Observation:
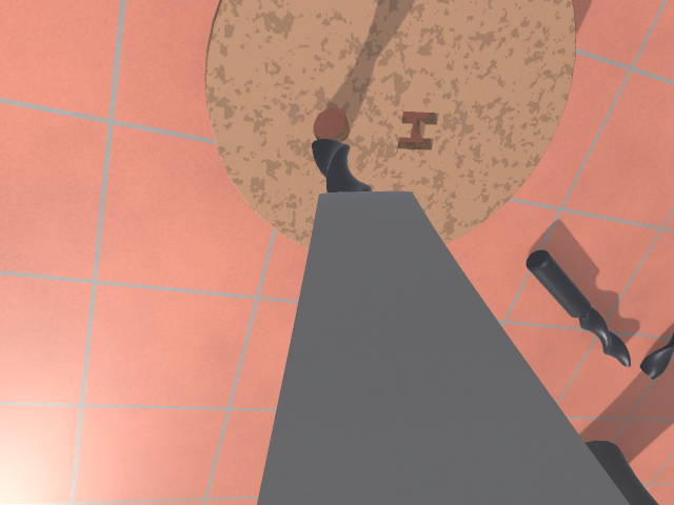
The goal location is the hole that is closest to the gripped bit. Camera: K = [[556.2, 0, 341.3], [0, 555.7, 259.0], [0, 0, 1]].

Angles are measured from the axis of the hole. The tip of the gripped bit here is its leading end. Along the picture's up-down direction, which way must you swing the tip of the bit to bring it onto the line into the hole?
Downward

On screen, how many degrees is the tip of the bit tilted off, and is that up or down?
2°, up

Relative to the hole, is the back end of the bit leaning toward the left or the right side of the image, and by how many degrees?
Toward the left side, 4 degrees

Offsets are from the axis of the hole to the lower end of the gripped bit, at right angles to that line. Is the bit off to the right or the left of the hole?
It's off to the left.

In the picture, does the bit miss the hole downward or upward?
It misses downward in the picture.
